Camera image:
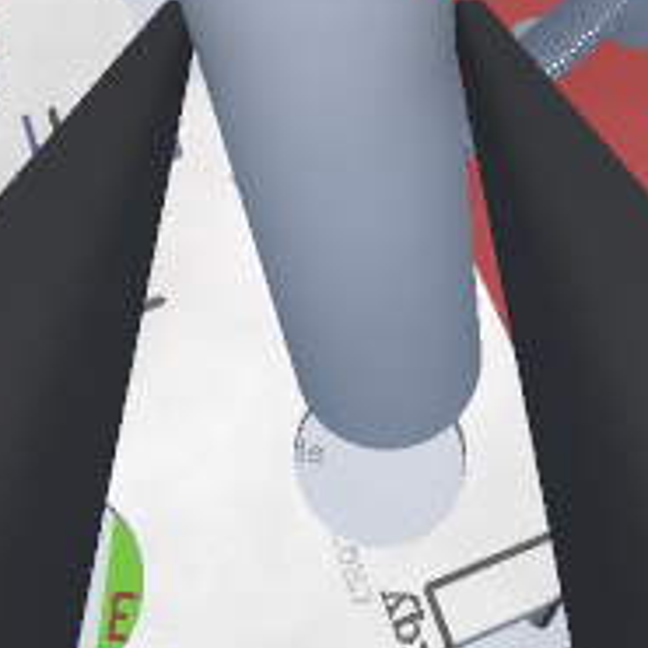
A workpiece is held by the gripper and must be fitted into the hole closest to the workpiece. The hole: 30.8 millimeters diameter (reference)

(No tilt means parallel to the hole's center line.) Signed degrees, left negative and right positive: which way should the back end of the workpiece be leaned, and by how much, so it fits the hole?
+7°
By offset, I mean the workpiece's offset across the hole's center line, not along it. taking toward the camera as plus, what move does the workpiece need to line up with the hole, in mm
+2.8 mm
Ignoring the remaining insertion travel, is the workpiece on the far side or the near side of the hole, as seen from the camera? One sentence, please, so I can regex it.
It is on the far side.
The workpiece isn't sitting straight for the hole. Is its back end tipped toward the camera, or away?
Away
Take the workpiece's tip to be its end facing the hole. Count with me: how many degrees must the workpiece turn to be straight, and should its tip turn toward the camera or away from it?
4 degrees, away from the camera.
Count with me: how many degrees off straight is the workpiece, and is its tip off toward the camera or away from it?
4 degrees, toward the camera.
